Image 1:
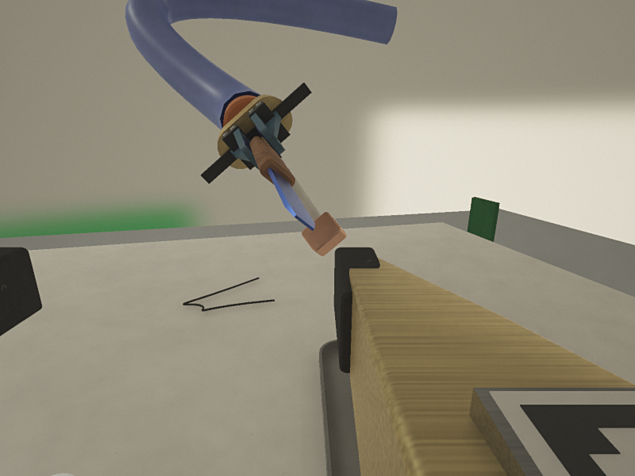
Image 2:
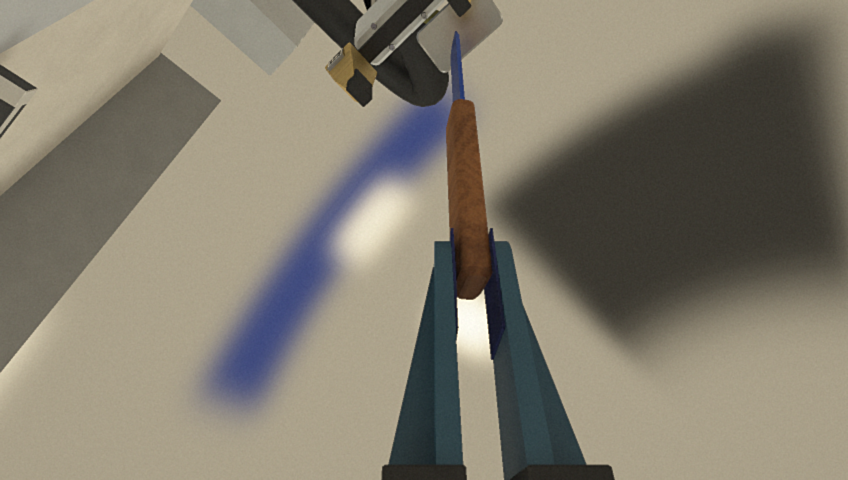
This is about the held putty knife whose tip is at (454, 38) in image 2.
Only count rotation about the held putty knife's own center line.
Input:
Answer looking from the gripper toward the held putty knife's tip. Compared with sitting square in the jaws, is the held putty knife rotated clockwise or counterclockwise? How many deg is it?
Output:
9 degrees clockwise
